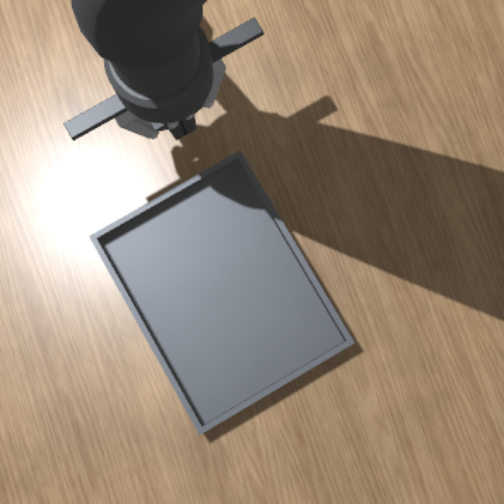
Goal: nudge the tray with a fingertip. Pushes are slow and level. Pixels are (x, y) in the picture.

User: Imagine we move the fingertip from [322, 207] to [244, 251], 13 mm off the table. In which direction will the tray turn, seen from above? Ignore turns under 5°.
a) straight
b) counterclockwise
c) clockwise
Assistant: b
